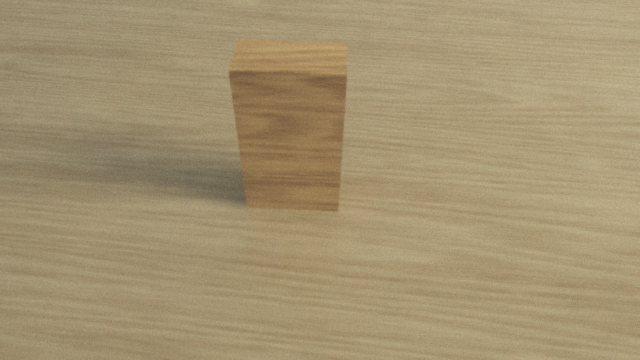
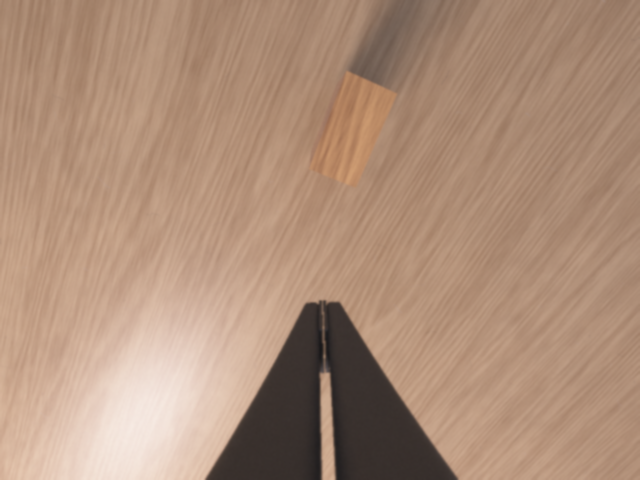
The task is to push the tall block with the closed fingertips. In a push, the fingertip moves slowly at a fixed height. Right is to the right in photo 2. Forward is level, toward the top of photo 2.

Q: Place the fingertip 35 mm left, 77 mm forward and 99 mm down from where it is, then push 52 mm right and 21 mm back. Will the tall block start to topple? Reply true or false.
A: true
